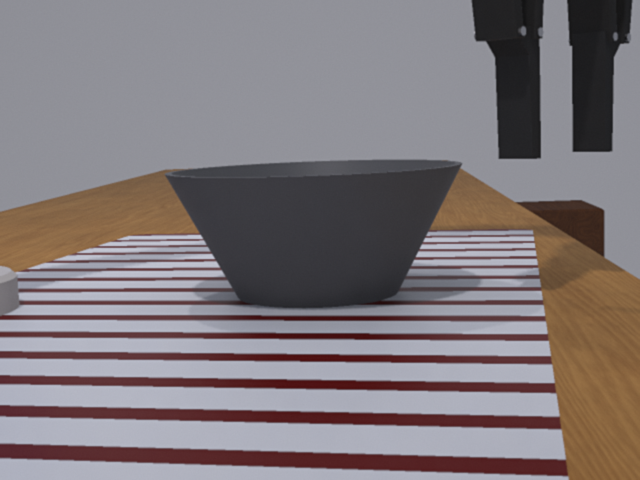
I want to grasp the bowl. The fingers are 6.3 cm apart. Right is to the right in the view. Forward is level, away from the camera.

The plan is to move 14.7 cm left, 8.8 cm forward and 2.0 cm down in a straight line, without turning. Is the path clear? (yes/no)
no
